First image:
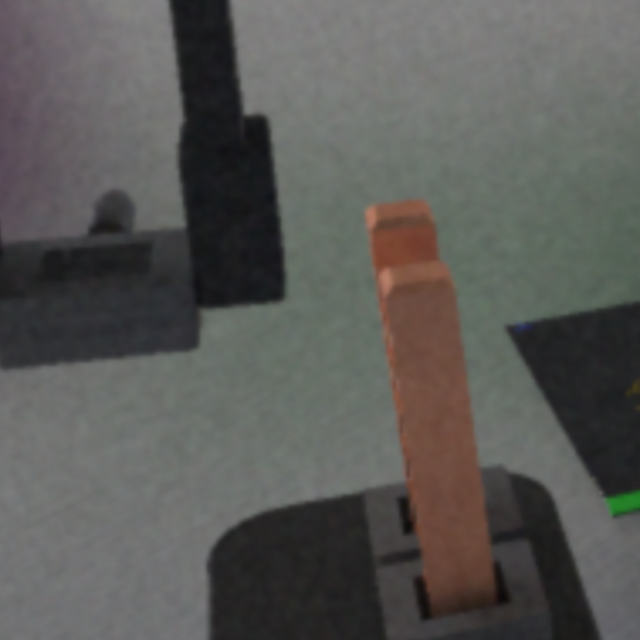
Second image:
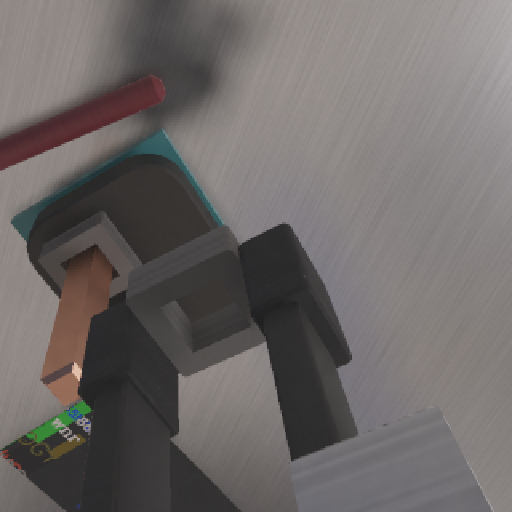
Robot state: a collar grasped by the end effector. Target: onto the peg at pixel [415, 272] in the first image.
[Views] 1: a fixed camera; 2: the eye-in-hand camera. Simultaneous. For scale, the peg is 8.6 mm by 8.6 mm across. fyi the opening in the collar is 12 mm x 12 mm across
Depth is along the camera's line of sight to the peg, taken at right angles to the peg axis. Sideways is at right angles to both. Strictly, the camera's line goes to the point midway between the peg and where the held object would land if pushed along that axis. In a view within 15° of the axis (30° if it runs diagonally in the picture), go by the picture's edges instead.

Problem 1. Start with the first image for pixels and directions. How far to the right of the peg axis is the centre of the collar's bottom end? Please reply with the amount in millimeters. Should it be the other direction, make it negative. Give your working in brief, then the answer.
Leading end at [105, 329], peg at [415, 272]
Gap along the axis ≈ 1.1 mm
Pushed straight on, it lands at [107, 337]
Its miss has a component of 314.4 px to the left
Scale that way ≈ 8.69 px/mm
Offset = 314.4 / 8.69 = 36.2 mm
So: -36.2
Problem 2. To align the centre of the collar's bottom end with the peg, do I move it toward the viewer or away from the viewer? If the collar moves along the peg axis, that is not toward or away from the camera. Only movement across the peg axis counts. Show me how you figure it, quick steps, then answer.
The first image: leading end at [105, 329], peg at [415, 272]
The second image: leading end at [203, 288], peg at [68, 388]
Let g be the gap along the axis, d the offset away from the first image's camera, and s the offset to the right in the first image
s ≈ -36.2 mm
In the first image it looks -2.0 mm out along the axis: 0.93 g + 0.37 d + 0.03 s = -2.0
In the second image it looks 21.5 mm across the axis (right is positive): 0.71 d - 0.7 s = 21.5
Solving: g = 1.2 mm, d = -5.4 mm
So: Away
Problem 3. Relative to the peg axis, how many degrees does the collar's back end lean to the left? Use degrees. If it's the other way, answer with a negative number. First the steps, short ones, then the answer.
Leading end at [105, 329]
10 mm back along its center line: [94, 250]
If it were straight, that would be at [88, 251]
The difference has a component of 5.0 px to the right
At about 9.47 px/mm, that's 5.0 / 9.47 = 0.5 mm
Its back end leans asin(0.5 / 10) = 3° that way, so its leading end points to the left
So: -3
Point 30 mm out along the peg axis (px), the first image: [383, 47]
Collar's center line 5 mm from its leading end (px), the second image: [204, 304]
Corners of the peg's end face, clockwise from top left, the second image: [47, 384], [71, 371], [89, 391], [64, 404]
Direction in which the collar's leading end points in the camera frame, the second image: [-0.01, -0.47, 0.88]
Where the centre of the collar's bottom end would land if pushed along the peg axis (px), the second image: [203, 285]
